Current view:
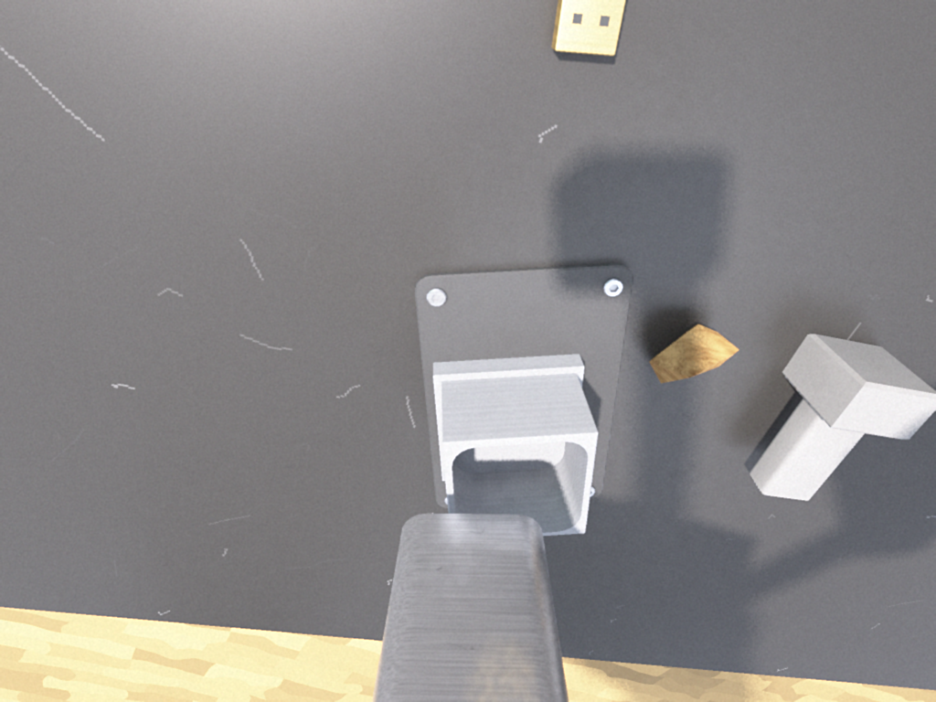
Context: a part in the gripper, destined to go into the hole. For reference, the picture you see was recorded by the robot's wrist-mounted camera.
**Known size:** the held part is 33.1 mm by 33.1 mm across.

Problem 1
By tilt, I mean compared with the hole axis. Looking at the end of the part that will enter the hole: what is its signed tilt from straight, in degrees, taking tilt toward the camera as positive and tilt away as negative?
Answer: -10.8°
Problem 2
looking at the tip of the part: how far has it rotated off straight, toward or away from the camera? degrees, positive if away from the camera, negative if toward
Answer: +10.8°
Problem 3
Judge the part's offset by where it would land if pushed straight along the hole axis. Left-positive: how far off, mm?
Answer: 14 mm
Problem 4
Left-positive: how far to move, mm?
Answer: -14 mm
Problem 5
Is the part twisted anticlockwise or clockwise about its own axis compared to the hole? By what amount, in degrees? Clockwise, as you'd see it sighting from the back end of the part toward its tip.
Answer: clockwise, 2.5°
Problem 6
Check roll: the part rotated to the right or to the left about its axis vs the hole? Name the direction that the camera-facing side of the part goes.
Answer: right
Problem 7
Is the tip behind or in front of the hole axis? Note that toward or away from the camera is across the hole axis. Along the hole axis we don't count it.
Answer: behind
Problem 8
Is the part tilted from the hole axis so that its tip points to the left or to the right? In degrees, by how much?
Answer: right, 2.6°
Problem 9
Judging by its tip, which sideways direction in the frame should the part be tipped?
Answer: Left
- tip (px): [471, 568]
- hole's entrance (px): [519, 492]
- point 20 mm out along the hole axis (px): [531, 561]
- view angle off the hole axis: 49.2°
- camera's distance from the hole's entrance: 14.4 cm
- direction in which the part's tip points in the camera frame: [0.01, -0.40, 0.92]
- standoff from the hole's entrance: 14 mm
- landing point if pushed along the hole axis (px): [468, 521]
